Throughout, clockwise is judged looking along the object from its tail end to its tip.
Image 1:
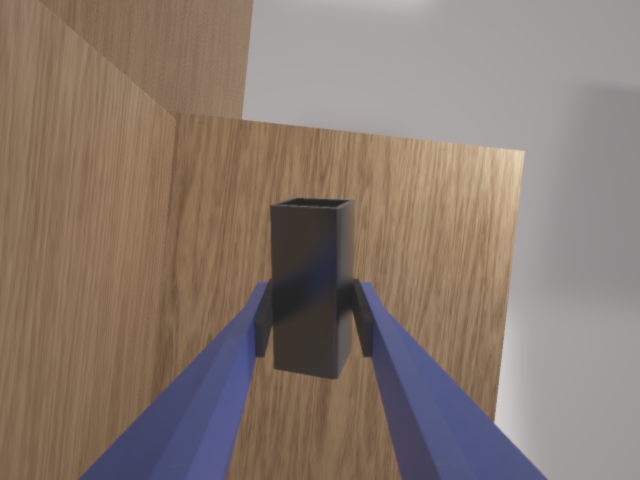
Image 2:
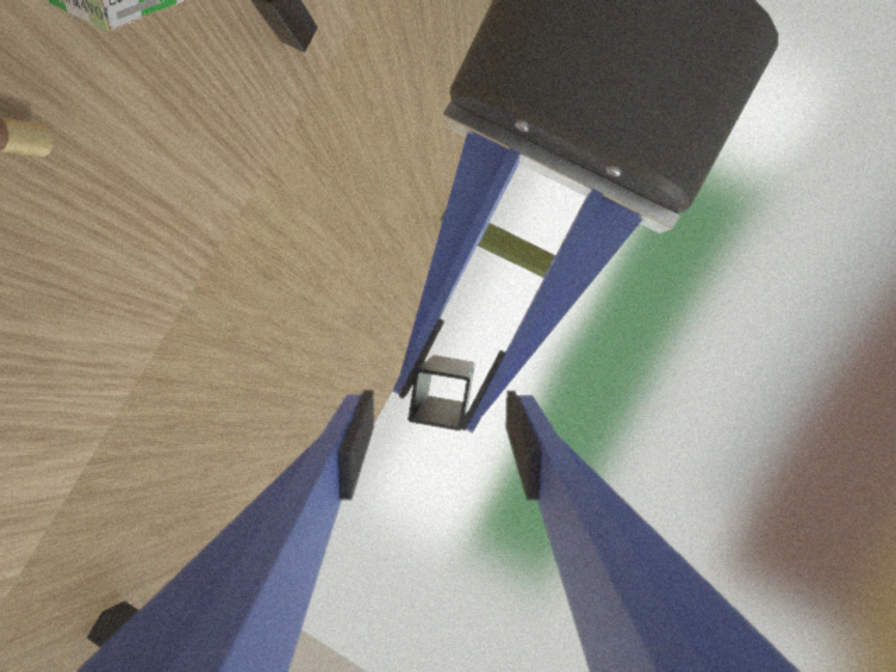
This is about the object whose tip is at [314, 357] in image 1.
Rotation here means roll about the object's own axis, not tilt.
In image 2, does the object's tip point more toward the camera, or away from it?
toward
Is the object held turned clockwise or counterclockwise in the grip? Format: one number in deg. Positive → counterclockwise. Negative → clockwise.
-17.8
